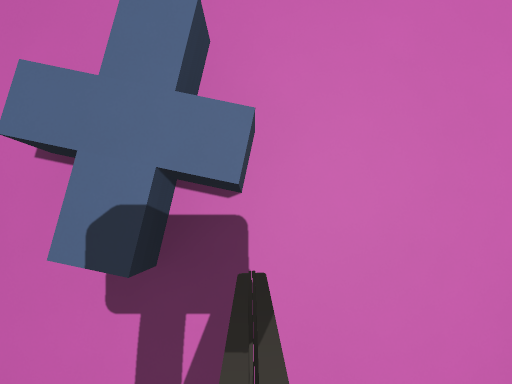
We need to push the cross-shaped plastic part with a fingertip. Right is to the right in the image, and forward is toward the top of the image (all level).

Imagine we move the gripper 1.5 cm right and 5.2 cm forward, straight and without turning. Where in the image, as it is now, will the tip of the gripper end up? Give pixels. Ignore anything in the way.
(299, 113)

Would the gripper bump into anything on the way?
No
